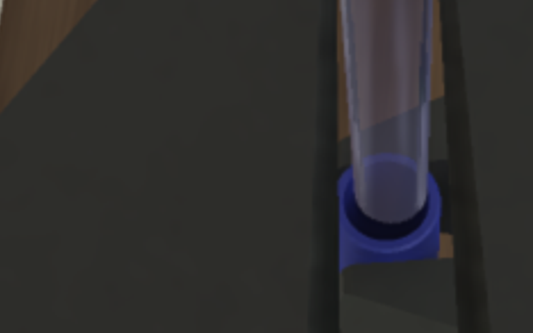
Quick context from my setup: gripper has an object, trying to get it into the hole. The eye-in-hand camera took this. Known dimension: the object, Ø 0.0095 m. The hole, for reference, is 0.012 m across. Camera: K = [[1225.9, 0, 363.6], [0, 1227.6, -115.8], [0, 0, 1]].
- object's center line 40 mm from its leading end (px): [387, 22]
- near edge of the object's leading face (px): [391, 223]
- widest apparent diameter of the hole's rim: 87 px
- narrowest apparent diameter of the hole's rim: 79 px
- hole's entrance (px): [386, 200]
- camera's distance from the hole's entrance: 17.5 cm

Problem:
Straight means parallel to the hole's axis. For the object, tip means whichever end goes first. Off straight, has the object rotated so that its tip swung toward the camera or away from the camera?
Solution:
Away from the camera

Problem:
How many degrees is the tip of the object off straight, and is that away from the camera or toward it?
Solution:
2°, away from the camera
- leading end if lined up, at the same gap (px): [385, 165]
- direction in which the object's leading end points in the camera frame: [0.03, 0.63, 0.78]
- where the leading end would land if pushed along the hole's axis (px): [391, 222]
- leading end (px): [390, 188]
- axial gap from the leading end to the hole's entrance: 0.010 m

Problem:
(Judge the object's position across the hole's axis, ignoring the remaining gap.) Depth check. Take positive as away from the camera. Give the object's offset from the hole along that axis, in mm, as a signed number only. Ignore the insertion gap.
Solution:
-3

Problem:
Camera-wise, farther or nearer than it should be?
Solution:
Nearer
